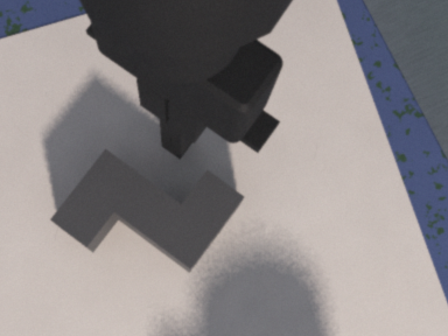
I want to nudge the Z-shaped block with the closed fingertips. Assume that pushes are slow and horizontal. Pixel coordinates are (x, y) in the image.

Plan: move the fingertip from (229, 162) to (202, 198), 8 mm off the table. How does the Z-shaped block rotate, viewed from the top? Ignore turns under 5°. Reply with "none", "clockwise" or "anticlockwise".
clockwise
